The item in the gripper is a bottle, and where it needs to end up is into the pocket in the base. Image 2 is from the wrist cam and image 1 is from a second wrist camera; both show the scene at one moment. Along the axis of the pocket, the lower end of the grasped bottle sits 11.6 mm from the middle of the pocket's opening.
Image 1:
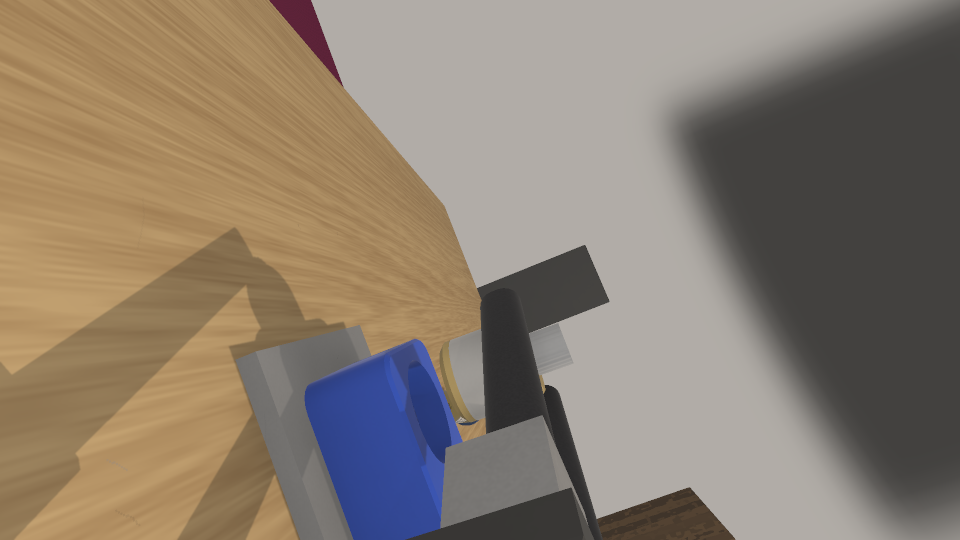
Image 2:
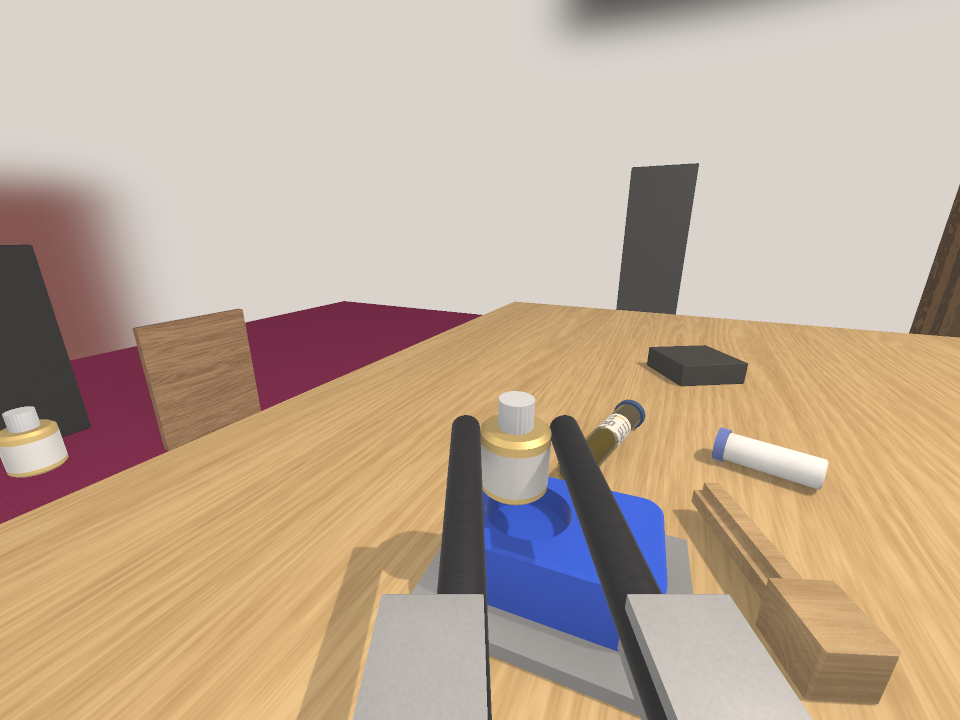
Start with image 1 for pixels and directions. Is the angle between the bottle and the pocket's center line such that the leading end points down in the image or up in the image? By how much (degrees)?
Up, 1°
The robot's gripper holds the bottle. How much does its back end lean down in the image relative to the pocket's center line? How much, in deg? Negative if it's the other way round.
1
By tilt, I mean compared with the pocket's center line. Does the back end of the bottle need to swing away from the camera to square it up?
Yes
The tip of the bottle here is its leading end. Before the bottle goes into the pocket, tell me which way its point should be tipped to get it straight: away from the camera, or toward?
Toward
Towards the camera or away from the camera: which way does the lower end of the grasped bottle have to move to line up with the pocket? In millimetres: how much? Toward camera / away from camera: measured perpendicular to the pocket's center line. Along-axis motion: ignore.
Away, 3.2 mm
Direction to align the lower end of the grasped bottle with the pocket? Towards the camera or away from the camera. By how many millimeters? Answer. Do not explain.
Away, 3.2 mm
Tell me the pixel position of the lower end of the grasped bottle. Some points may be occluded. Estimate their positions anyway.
(453, 383)
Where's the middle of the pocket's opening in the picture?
(430, 410)
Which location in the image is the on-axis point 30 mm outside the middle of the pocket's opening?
(510, 380)
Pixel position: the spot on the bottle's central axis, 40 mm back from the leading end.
(563, 343)
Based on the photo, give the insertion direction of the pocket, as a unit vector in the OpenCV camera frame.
[-0.92, 0.38, 0.10]
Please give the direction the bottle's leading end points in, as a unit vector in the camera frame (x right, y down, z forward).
[-0.92, 0.36, 0.13]
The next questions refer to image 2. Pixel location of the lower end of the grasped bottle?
(513, 485)
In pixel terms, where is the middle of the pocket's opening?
(527, 509)
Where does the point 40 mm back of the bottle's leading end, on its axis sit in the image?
(516, 400)
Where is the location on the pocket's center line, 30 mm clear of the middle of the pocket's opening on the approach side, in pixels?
(530, 447)
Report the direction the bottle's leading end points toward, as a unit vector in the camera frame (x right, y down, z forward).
[0.00, 0.94, 0.35]
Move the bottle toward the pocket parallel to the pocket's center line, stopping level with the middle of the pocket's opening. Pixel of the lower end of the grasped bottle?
(512, 508)
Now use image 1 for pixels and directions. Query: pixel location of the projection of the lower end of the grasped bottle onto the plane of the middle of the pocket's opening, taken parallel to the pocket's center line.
(423, 394)
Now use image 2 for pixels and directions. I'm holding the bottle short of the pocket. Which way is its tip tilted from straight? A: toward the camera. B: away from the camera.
B
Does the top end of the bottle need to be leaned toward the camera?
No
